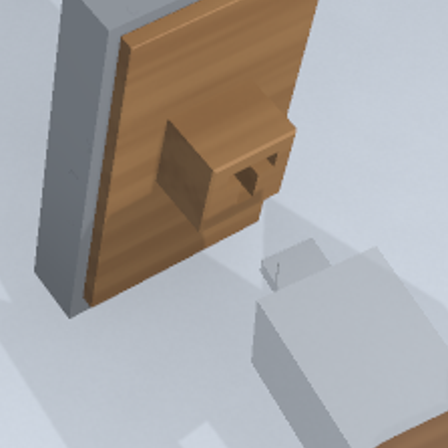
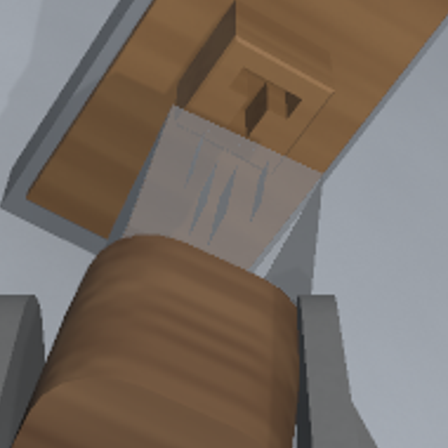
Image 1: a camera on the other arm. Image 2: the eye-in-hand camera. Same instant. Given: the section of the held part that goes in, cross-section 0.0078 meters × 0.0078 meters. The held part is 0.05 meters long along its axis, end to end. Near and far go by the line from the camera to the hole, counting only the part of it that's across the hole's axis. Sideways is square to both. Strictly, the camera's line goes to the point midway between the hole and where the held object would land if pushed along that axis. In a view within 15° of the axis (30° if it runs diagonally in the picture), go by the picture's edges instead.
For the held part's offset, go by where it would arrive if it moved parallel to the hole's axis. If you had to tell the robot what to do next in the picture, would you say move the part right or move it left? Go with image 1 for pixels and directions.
I'd say move it right.

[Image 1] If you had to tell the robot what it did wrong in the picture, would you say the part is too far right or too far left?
I'd say it's too far left.

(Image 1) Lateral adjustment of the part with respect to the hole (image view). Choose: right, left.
Right

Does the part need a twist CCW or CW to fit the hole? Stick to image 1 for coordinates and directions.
It needs an 8° twist CW.

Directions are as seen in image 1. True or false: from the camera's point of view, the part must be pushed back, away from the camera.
False

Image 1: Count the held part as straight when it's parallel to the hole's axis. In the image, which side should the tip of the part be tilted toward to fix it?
Left
